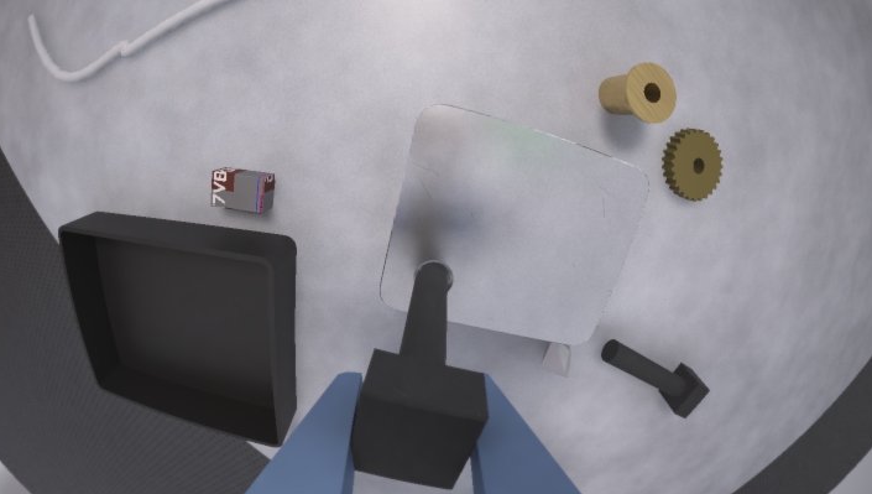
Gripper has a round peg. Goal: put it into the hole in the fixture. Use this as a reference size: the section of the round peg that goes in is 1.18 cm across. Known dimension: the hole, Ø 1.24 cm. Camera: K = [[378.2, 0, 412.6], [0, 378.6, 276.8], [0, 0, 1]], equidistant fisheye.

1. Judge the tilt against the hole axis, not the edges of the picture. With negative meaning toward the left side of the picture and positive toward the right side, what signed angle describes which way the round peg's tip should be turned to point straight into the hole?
-3.2°
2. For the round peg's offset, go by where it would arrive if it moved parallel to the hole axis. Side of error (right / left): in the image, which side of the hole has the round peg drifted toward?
Left
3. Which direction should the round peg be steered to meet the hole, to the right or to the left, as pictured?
It should be steered to the right.
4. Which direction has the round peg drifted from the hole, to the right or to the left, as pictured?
It has drifted to the left.
